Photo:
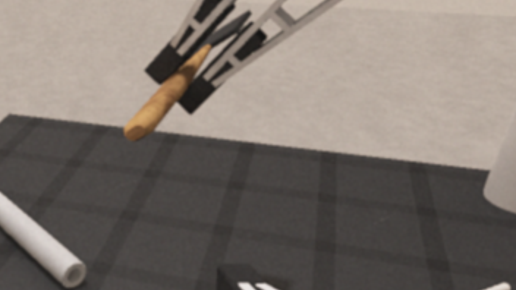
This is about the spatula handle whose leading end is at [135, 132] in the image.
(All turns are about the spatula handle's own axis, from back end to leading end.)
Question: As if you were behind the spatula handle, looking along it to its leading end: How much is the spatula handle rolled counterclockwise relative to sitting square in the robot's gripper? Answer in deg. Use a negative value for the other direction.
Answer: 15

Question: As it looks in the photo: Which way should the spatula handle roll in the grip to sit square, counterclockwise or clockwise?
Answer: counterclockwise

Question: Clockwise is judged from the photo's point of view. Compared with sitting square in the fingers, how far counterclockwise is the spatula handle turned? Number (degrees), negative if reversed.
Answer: -15

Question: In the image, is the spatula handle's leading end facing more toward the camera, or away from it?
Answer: toward

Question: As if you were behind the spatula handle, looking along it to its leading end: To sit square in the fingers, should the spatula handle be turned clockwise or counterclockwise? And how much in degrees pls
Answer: 15 deg clockwise
